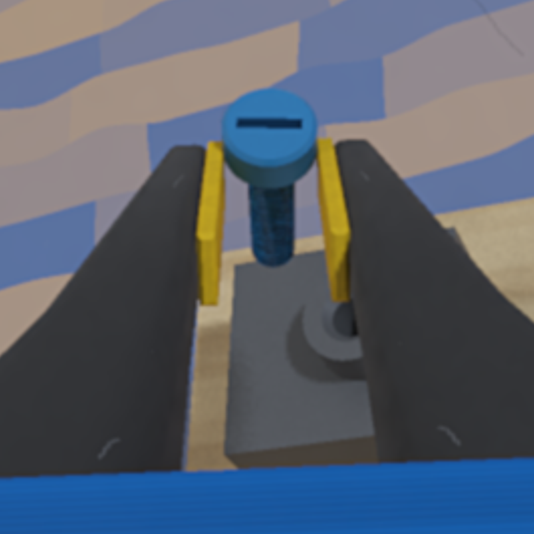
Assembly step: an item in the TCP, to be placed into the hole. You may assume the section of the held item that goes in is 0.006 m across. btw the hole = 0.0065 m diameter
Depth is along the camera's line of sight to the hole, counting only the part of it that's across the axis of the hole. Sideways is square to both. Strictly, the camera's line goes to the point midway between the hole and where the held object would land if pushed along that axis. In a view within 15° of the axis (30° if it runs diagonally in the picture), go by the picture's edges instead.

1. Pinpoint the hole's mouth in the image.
(350, 313)
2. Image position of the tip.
(273, 249)
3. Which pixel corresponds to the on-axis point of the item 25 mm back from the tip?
(270, 141)
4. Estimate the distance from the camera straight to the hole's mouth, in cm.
21.0 cm
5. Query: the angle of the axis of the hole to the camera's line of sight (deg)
33°
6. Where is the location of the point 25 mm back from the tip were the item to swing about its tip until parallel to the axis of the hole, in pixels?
(197, 148)
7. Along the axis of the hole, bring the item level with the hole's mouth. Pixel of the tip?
(339, 336)
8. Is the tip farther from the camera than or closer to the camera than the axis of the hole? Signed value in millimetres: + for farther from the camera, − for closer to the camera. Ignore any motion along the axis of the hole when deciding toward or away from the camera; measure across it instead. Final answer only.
-2.1
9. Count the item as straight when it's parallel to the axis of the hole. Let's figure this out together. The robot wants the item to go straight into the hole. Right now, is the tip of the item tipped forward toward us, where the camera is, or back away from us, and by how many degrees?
Back away from us, 11 degrees.
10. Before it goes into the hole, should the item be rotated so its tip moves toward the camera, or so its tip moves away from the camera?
It should be rotated so its tip moves toward the camera.
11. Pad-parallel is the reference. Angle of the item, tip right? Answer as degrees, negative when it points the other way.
0
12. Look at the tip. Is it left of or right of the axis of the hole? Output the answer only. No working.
left
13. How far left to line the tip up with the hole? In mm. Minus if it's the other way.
-3.4
